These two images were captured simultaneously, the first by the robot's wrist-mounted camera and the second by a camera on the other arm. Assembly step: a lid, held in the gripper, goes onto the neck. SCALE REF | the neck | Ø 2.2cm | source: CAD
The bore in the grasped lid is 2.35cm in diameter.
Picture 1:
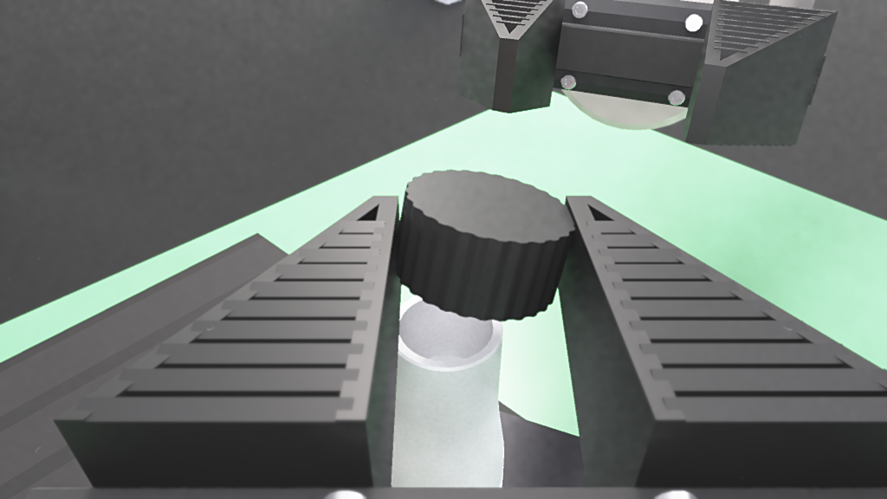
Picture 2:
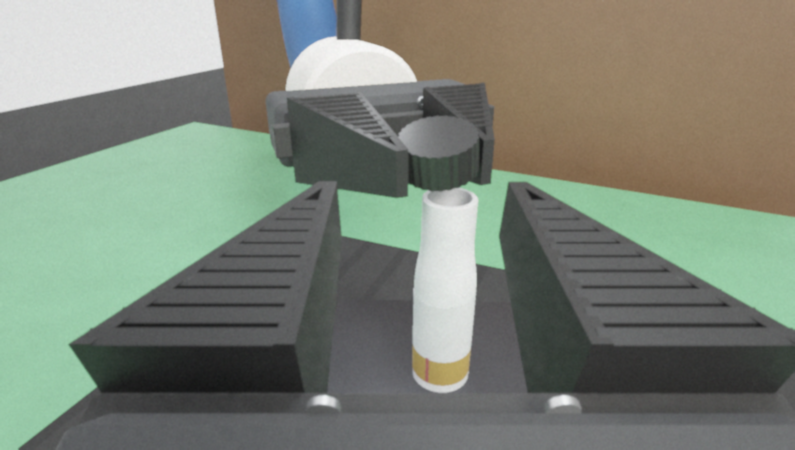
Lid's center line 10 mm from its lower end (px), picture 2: (438, 145)
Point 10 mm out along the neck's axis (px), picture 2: (451, 173)
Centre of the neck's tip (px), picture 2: (449, 197)
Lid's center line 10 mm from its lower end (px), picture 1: (485, 225)
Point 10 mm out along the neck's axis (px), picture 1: (446, 286)
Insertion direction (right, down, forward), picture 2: [0.00, 0.89, 0.45]
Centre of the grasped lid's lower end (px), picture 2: (439, 168)
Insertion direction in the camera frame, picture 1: [0.00, 0.79, 0.61]
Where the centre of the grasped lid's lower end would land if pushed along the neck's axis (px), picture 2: (438, 198)
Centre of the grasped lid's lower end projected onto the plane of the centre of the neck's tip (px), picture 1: (472, 326)
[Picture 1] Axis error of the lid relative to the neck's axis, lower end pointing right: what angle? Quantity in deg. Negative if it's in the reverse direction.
-10
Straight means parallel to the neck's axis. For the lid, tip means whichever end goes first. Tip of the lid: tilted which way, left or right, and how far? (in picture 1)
10° to the left
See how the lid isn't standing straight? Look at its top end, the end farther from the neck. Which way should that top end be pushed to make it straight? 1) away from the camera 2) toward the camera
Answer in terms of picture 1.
2
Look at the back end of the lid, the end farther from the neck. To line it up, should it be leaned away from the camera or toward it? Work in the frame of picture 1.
Toward it
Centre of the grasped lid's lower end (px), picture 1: (474, 275)
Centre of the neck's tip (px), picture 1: (445, 326)
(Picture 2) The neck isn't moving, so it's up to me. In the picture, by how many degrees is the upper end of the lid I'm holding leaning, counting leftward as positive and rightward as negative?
4°
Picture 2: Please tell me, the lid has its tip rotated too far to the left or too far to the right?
Too far to the right.
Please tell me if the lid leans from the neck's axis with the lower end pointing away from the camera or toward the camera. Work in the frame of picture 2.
Away
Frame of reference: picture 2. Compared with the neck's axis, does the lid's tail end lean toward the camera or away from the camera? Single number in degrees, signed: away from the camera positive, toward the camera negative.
-14
